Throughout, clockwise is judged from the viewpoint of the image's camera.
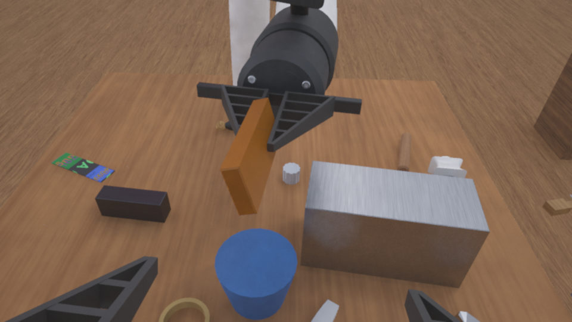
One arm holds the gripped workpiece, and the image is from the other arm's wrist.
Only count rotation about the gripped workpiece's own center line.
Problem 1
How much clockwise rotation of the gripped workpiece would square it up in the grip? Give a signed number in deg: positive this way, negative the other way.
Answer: +17
